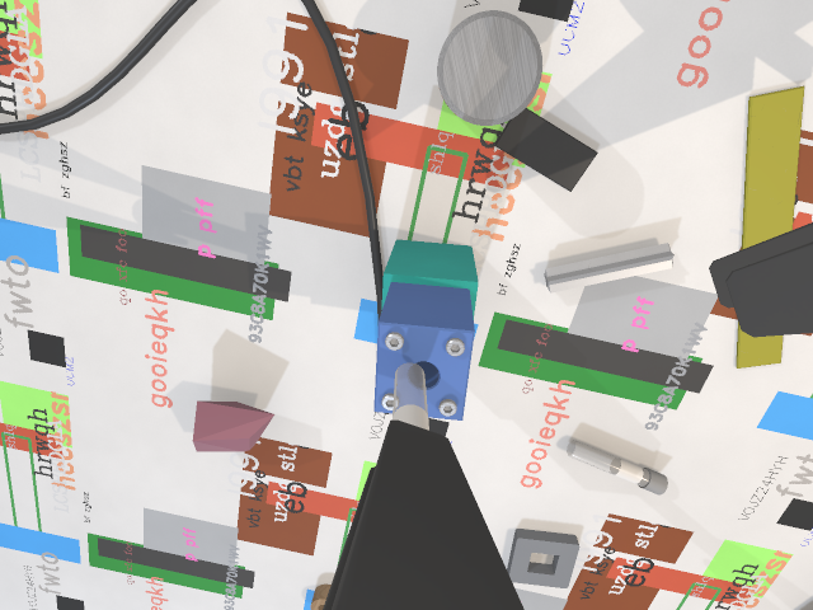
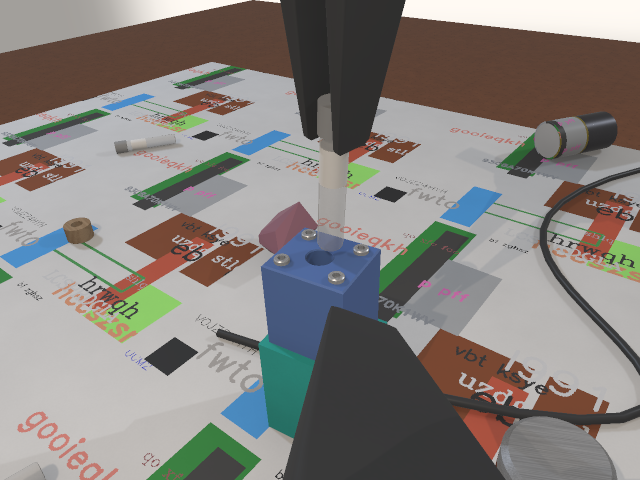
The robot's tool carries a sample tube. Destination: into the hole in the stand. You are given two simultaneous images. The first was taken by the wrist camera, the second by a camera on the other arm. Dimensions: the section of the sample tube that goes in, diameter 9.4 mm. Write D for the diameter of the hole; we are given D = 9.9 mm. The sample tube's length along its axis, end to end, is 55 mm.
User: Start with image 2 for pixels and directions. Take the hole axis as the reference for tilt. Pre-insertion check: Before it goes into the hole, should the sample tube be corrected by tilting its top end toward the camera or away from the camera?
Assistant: Its top end should be tilted 6° away from the camera.
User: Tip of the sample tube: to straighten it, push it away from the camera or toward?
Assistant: Toward
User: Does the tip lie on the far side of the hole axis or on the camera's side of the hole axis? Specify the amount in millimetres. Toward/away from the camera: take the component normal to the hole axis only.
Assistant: Far side, 2.8 mm
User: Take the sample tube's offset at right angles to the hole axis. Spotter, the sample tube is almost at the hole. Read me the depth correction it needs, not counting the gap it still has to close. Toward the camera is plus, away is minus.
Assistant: +2.8 mm
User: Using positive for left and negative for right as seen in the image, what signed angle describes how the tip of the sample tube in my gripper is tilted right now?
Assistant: 3°
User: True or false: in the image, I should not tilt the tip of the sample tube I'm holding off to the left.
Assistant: True
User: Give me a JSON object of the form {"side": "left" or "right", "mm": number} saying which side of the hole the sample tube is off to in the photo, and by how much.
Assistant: {"side": "right", "mm": 3.9}
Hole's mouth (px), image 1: (423, 375)
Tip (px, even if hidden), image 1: (409, 375)
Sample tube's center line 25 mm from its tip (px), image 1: (410, 416)
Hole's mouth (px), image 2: (319, 257)
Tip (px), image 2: (330, 244)
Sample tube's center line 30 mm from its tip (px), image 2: (333, 173)
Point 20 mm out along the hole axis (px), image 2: (318, 209)
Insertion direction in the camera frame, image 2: [0.02, 0.83, 0.55]
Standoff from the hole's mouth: 3.7 mm
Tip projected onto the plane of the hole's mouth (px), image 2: (330, 252)
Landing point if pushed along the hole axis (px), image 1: (410, 369)
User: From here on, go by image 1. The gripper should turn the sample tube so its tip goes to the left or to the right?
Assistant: So the tip goes to the right.
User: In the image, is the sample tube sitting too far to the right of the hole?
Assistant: No
